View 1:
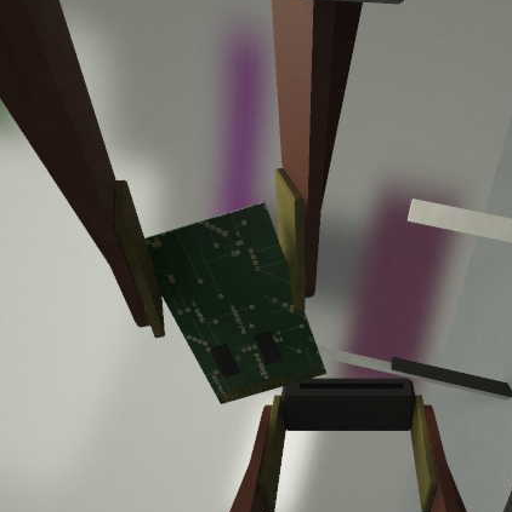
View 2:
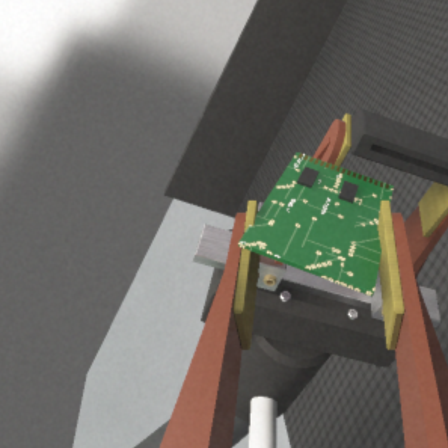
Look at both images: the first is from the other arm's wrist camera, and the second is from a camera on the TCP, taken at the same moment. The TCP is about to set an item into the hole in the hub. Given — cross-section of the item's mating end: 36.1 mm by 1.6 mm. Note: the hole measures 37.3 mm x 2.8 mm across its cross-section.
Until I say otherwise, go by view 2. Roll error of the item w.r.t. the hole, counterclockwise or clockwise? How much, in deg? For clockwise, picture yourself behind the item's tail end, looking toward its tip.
7° counterclockwise
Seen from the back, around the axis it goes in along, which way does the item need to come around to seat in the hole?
Clockwise
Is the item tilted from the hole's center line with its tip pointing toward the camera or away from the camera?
Away
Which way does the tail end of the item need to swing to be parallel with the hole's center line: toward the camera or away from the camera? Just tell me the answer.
Away
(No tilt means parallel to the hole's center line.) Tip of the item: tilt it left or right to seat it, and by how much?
Left by 11°
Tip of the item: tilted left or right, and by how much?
Right by 11°
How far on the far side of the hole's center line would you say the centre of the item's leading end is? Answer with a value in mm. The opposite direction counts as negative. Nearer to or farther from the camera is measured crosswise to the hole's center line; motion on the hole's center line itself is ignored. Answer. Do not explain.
-6.9
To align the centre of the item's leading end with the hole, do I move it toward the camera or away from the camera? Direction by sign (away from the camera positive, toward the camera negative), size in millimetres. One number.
6.9
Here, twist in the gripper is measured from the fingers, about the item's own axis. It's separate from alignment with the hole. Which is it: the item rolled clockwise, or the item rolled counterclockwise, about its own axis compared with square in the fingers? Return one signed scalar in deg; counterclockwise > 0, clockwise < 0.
-15
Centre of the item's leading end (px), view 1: [273, 388]
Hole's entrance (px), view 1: [352, 385]
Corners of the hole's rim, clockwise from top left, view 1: [300, 383], [403, 383], [404, 388], [299, 388]
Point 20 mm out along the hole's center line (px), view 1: [352, 339]
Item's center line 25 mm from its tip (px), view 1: [244, 323]
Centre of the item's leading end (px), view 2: [344, 170]
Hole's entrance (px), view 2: [417, 162]
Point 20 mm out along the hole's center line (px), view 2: [427, 196]
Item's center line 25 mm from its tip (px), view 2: [330, 205]
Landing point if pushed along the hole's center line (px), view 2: [343, 159]
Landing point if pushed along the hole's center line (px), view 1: [275, 403]
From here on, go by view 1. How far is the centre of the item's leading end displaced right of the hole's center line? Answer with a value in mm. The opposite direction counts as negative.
-26.6
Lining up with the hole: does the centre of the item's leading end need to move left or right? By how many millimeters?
26.6 mm right
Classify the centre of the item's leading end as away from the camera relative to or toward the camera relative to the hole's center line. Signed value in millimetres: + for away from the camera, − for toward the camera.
-6.0
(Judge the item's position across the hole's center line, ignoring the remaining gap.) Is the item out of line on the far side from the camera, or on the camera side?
On the camera side, 6.0 mm.
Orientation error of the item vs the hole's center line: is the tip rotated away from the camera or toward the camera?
Toward
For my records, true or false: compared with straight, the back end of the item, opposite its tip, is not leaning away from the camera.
False
